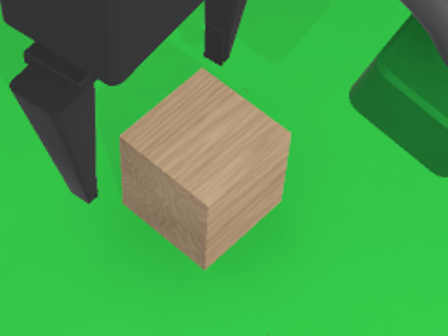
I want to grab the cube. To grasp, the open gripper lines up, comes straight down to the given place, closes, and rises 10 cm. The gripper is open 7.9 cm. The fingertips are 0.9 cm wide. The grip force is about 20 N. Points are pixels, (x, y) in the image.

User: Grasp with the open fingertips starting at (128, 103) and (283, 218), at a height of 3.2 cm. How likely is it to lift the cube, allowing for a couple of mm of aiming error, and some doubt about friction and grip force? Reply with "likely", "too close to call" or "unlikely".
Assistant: likely
